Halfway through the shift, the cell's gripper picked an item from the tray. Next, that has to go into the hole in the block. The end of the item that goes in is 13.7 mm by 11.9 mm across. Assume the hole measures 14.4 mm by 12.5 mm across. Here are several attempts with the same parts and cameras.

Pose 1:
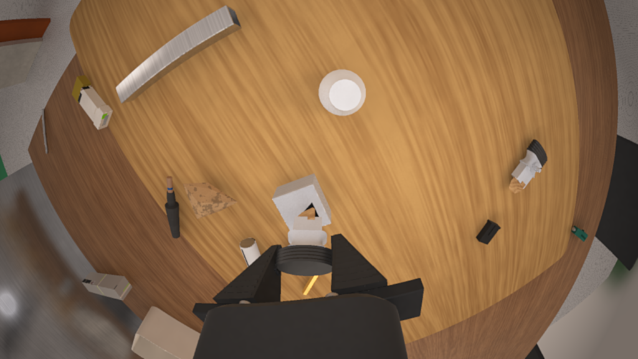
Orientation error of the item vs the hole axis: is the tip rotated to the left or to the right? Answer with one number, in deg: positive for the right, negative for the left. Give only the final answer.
-1.8

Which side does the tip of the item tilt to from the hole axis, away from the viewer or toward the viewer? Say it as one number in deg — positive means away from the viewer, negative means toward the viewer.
-5.0

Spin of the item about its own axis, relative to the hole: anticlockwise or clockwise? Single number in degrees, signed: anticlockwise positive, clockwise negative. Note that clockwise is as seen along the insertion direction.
-23.1

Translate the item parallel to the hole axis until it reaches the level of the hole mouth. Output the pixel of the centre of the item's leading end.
(309, 210)

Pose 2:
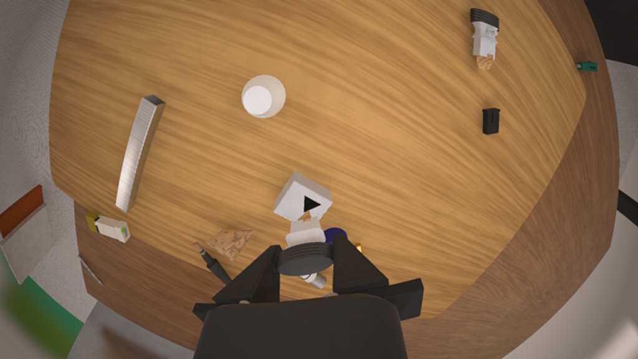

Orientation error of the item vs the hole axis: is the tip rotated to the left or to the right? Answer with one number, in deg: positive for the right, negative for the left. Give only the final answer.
2.4

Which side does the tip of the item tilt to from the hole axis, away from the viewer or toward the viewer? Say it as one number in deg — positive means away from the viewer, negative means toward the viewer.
1.5

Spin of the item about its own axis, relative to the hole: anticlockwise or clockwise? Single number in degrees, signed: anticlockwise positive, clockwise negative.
-41.4

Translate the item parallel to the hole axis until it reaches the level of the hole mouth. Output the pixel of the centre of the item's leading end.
(305, 206)

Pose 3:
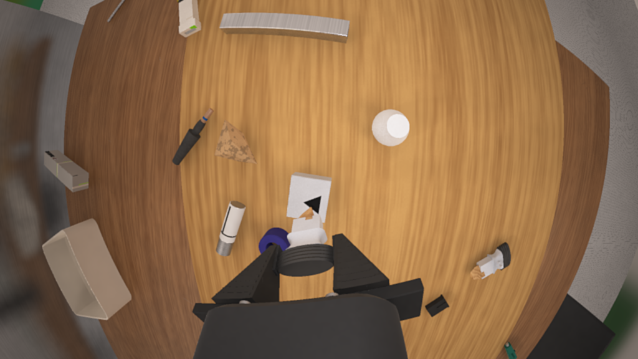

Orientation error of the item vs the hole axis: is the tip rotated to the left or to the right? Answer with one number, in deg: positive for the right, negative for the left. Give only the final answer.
-9.5

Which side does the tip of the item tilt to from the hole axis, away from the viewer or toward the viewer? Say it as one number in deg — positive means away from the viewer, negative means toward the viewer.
-18.1

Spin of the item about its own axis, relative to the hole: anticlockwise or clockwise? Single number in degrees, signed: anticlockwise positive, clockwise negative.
22.3

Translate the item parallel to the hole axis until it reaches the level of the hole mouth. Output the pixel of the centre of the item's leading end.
(311, 204)

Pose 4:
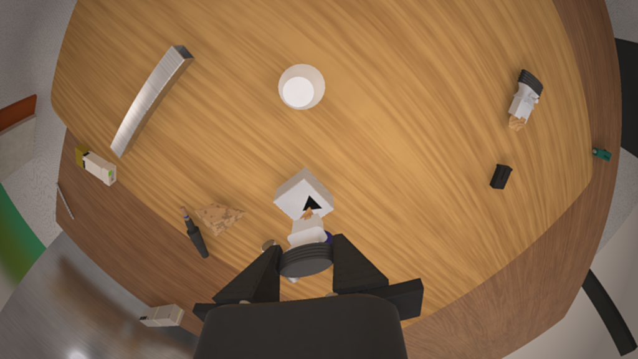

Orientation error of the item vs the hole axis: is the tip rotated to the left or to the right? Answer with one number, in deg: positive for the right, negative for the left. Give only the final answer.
0.0

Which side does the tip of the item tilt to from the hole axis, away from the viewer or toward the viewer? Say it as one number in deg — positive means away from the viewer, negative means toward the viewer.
0.0

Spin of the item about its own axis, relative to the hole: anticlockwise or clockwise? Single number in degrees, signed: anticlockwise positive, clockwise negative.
-15.7

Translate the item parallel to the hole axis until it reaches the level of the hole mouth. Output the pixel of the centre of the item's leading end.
(309, 203)

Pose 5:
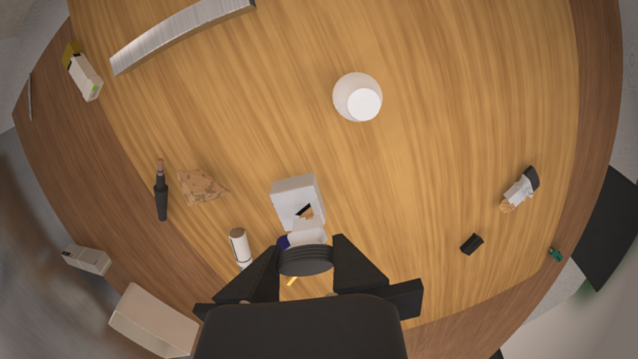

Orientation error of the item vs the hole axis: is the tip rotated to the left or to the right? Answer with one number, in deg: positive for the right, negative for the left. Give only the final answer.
0.0

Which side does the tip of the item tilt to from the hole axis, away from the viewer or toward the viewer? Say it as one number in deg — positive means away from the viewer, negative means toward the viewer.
-0.2

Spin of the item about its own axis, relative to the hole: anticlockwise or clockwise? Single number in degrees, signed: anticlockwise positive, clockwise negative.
0.0

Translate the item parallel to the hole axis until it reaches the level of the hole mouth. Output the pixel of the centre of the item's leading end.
(309, 212)

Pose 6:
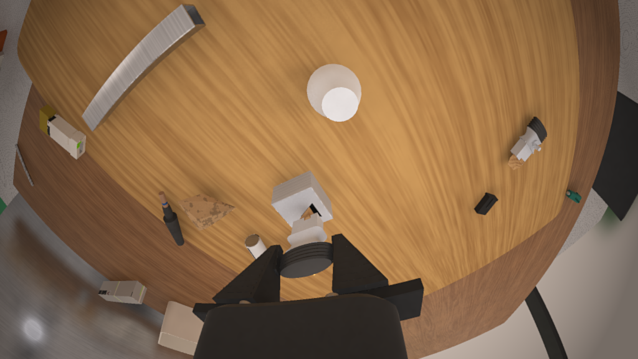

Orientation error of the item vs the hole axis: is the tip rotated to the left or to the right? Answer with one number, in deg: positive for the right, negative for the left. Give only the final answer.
3.9

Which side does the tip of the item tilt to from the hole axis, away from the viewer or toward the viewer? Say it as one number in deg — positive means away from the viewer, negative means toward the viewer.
7.7

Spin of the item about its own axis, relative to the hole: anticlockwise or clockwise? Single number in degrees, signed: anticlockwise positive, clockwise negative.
-0.9

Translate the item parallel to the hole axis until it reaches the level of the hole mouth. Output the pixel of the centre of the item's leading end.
(308, 211)

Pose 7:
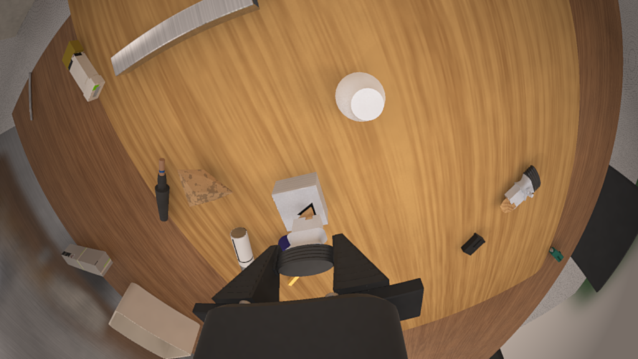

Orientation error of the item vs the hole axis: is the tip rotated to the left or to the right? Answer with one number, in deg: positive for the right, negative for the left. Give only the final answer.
0.0

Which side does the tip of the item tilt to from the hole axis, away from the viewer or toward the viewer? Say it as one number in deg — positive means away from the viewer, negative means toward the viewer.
0.0

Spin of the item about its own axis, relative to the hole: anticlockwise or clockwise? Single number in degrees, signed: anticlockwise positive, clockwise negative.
0.0

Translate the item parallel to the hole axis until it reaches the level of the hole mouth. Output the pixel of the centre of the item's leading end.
(309, 212)

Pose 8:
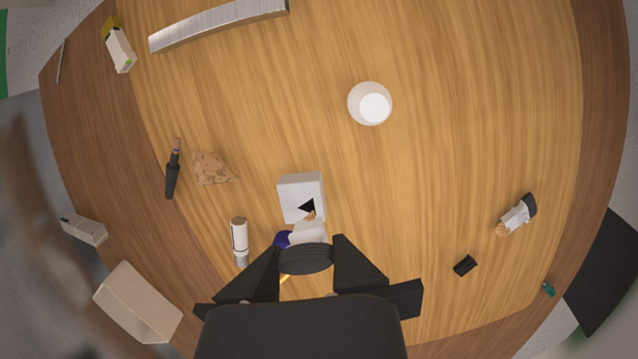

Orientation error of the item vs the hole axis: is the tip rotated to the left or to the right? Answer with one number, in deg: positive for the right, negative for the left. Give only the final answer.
-2.0

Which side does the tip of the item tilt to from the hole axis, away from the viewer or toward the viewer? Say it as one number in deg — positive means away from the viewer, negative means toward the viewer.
0.8

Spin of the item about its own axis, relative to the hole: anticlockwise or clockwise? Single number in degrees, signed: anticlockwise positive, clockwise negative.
7.5

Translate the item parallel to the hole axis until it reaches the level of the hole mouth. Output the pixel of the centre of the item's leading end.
(312, 209)
